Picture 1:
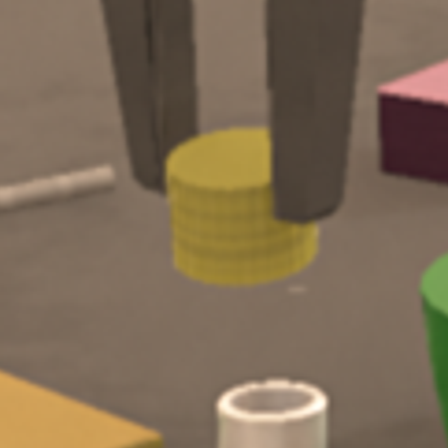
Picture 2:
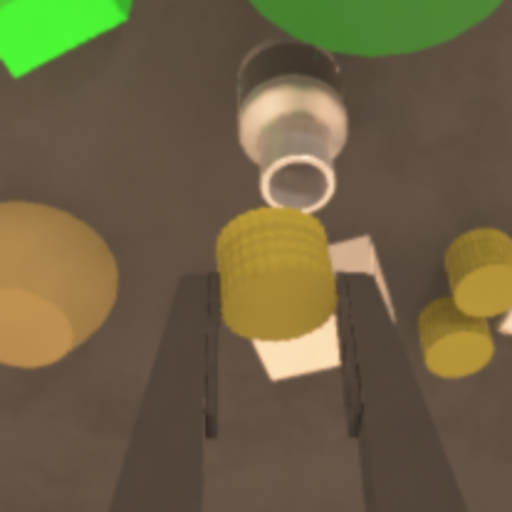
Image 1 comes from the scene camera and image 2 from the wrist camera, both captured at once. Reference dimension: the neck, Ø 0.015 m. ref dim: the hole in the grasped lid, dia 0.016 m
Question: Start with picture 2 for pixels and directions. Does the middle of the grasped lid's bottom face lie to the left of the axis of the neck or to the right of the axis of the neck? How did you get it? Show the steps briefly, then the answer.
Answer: Leading end at (271, 244), neck at (298, 186)
Gap along the axis ≈ 20.0 mm
Pushed straight on, it lands at (268, 178)
Its miss has a component of 29.1 px to the left
Scale that way ≈ 4.98 px/mm
Offset = 29.1 / 4.98 = 5.8 mm
Final answer: left
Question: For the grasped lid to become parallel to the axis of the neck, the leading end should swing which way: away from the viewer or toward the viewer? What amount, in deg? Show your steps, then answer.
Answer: If it were straight, the grasped lid would be seen about 41° from end-on
It's seen about 49° from end-on
Its tail end leans 49 - 41 = 8° away from the viewer, so its leading end points toward the viewer
Final answer: 8 deg away
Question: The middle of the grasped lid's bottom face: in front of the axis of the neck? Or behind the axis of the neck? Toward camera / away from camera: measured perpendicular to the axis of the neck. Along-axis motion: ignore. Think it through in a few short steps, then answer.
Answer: Picture 2: leading end at (271, 244), neck at (298, 186)
Picture 1: leading end at (245, 253), neck at (271, 400)
Let g be the gap along the axis, d the offset away from picture 2's camera, and s the offset to the right in picture 2
s ≈ -5.8 mm
In picture 2 it looks 10.2 mm out along the axis: 0.61 g + 0.79 d + 0.02 s = 10.2
In picture 1 it looks 20.7 mm out along the axis: 0.94 g - 0.26 d - 0.21 s = 20.7
Solving: g = 20.1 mm, d = -2.4 mm
Final answer: in front
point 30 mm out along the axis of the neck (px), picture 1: (264, 196)
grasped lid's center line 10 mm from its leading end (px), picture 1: (240, 189)
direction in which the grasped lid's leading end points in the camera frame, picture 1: [0.14, 0.85, 0.51]
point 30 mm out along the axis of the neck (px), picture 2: (306, 290)
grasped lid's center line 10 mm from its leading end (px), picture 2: (277, 286)
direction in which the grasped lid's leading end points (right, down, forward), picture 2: [-0.08, -0.63, 0.78]
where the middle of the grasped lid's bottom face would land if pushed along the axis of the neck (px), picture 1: (250, 387)
